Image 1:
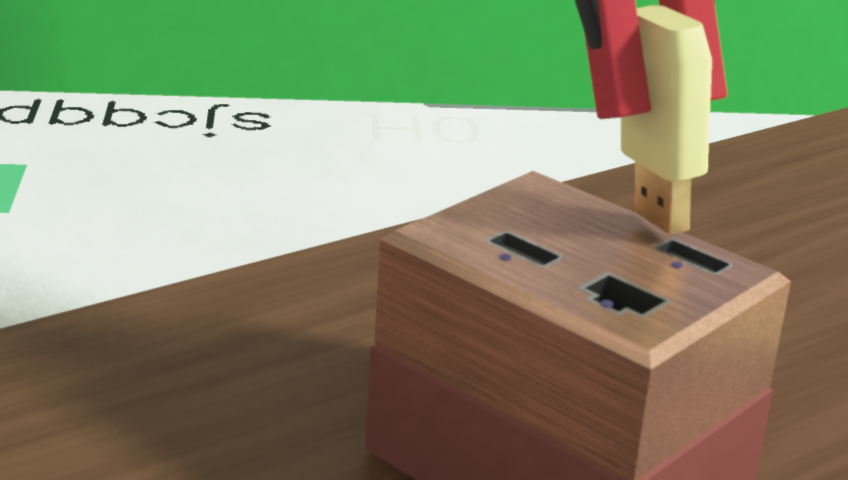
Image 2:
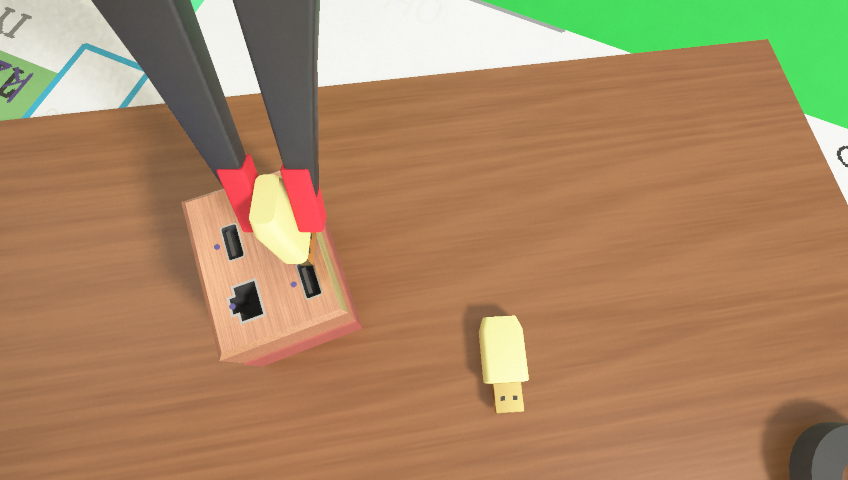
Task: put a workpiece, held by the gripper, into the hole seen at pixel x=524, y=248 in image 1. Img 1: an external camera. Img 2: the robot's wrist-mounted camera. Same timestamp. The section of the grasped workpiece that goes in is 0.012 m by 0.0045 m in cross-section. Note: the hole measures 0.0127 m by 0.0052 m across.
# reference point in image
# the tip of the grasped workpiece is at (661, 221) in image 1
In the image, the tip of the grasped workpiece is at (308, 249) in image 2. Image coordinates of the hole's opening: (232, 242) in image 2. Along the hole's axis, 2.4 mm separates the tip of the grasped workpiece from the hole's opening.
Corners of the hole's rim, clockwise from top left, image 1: (488, 241), (506, 232), (560, 256), (542, 266)
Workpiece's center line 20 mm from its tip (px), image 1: (663, 121)
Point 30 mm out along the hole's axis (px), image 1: (540, 95)
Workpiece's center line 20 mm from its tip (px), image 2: (289, 227)
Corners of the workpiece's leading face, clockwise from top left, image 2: (304, 233), (316, 233), (313, 265), (300, 265)
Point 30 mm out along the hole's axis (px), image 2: (193, 211)
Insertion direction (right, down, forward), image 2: [-0.04, 0.31, 0.95]
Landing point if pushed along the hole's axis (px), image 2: (310, 251)
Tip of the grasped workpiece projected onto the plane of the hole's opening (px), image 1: (660, 232)

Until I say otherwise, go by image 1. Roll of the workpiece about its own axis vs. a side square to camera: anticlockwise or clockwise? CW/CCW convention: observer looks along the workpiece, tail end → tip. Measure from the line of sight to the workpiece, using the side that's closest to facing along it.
Anticlockwise

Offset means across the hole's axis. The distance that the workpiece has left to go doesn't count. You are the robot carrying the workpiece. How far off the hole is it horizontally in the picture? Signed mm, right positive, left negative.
+24 mm

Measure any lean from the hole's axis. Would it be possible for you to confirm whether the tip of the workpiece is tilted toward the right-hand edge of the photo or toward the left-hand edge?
It is tilted toward the right-hand edge.

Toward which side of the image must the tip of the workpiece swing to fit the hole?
Left

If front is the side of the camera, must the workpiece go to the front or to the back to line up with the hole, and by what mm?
To the front, 14 mm.

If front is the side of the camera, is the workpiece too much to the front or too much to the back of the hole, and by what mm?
Too much to the back, 14 mm.

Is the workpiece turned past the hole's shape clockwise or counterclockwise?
clockwise

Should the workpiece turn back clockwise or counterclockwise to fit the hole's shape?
counterclockwise

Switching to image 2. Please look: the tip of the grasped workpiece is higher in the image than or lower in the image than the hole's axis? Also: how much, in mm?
3 mm lower

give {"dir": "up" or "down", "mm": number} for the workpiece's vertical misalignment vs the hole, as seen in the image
{"dir": "down", "mm": 3}
